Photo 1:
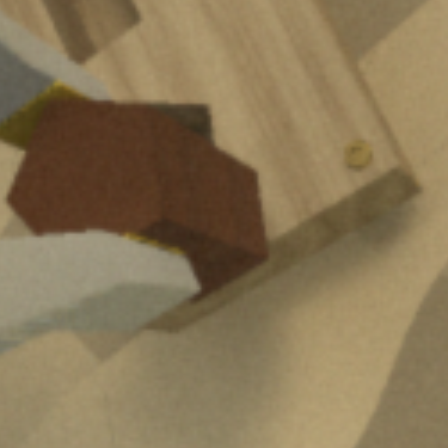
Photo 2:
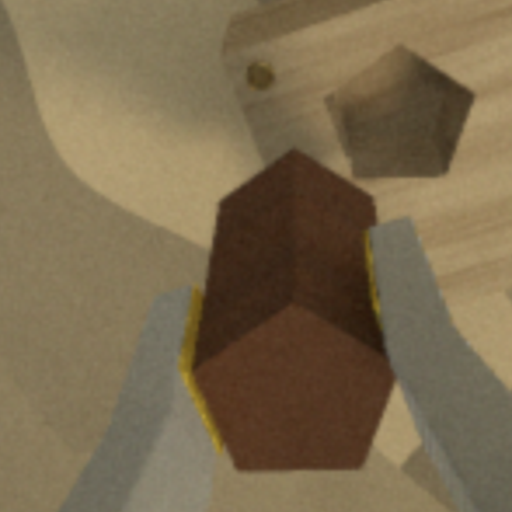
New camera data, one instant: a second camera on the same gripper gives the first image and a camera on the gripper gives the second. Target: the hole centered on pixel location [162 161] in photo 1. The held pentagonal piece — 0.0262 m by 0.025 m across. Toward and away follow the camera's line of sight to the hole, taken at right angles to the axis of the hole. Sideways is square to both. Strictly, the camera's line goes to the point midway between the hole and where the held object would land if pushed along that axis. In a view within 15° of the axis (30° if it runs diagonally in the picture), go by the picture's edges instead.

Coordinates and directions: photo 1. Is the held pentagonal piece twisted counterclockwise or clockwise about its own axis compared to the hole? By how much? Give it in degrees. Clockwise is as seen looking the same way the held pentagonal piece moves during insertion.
0 degrees
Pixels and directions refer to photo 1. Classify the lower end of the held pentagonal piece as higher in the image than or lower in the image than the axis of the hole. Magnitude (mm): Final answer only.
Lower, 8.1 mm
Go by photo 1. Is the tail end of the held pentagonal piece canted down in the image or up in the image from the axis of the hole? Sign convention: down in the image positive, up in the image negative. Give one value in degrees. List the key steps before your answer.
Tip at (206, 228)
30 mm back along its center line: (133, 198)
If it were straight, that would be at (133, 198)
The difference has a component of 0.0 px down in the image
At about 6.47 px/mm, that's 0.0 / 6.47 = 0.0 mm
Its tail end leans asin(0.0 / 30) = 0° that way
=> 0
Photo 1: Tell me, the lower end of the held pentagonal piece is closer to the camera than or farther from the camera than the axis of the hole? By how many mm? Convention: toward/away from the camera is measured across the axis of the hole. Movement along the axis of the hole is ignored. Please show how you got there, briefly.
Photo 1: tip at (206, 228), hole at (162, 161)
Photo 2: tip at (297, 221), hole at (399, 119)
Let g be the gap along the axis, d the offset away from photo 1's camera, and s the offset downward in photo 1
s ≈ 8.1 mm
In photo 1 it looks -12.6 mm out along the axis: 0.47 g + 0.88 d - 0.04 s = -12.6
In photo 2 it looks 12.5 mm out along the axis: 0.4 g - 0.6 d - 0.69 s = 12.5
Solving: g = 13.5 mm, d = -21.2 mm
=> Closer, 21.2 mm
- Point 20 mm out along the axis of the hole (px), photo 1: (116, 137)
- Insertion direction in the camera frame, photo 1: [0.42, -0.01, 0.91]
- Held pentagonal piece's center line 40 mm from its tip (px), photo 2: (297, 370)
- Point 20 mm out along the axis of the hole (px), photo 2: (412, 167)
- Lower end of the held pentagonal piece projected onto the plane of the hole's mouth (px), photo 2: (296, 185)
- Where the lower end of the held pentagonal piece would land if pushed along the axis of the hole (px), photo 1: (232, 239)
